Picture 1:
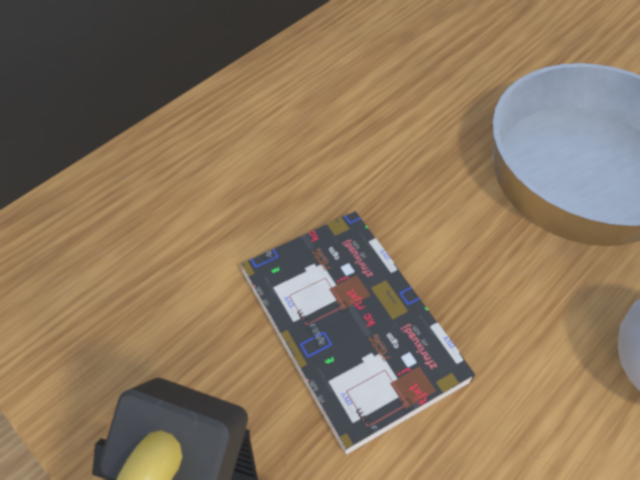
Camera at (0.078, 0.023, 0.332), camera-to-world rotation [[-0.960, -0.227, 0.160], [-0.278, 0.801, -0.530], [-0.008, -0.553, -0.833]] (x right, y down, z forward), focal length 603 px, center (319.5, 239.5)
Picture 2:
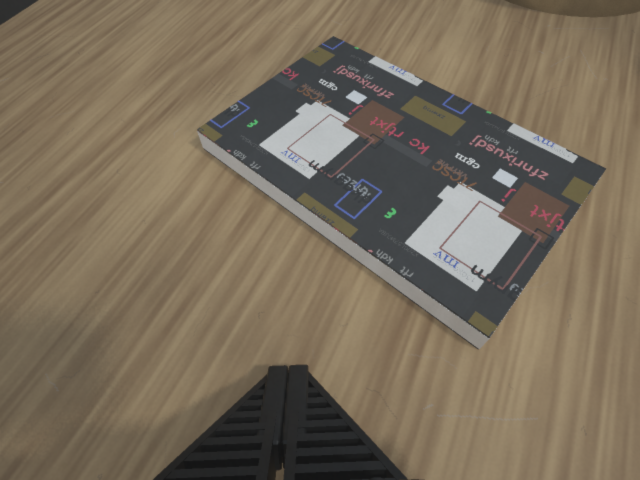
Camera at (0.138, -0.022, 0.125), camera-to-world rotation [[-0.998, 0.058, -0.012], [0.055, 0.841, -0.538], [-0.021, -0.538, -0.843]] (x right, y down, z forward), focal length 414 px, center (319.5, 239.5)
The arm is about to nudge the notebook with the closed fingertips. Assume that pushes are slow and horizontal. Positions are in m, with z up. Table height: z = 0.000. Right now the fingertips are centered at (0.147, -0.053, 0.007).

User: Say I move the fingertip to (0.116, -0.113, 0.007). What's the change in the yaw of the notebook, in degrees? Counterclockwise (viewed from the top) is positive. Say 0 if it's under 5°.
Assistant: 0

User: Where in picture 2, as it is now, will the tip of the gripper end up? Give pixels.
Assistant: (373, 200)

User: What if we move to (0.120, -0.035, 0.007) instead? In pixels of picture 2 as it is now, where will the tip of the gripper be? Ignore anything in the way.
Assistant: (396, 443)

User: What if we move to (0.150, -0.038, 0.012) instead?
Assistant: (275, 434)

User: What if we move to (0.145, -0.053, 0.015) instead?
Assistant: (294, 366)

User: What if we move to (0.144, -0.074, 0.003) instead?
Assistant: (299, 311)

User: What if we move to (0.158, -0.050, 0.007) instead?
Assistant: (249, 388)

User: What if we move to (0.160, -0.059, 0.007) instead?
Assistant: (242, 359)
